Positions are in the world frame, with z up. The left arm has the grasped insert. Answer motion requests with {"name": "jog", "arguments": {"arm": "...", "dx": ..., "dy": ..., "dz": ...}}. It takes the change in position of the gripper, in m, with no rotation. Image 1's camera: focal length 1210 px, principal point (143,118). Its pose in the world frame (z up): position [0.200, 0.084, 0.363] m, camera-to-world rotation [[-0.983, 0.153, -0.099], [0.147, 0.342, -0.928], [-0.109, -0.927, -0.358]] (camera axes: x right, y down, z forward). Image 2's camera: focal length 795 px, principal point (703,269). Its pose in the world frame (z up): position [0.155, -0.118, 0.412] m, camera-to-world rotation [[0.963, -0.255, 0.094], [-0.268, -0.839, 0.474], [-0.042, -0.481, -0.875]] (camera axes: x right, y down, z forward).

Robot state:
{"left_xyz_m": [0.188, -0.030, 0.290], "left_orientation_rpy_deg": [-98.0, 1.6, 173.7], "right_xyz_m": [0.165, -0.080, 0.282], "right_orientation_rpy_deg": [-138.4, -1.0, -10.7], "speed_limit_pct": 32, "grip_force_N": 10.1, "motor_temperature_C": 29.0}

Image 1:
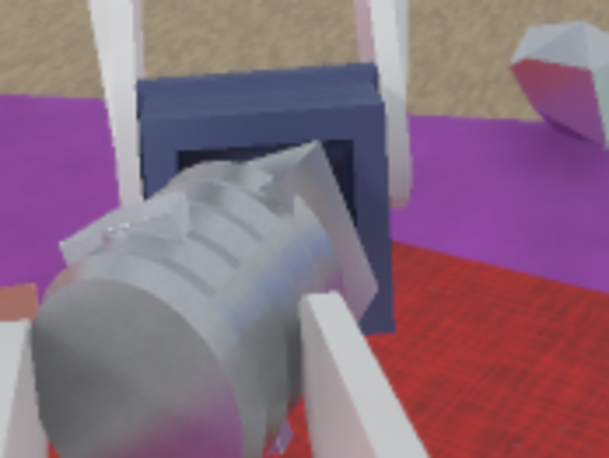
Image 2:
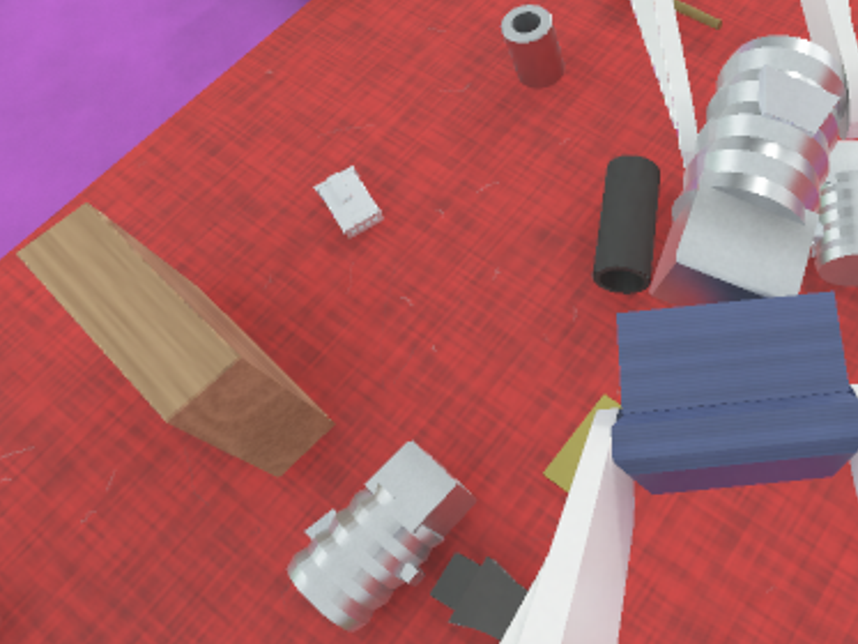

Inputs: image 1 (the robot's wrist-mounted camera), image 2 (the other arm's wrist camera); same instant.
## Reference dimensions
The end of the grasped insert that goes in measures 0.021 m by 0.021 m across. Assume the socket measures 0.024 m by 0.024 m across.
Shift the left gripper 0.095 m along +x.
{"name": "jog", "arguments": {"arm": "left", "dx": 0.095, "dy": 0.000, "dz": 0.000}}
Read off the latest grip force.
10.1 N
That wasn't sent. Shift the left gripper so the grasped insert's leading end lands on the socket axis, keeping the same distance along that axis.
{"name": "jog", "arguments": {"arm": "left", "dx": 0.001, "dy": 0.000, "dz": -0.001}}
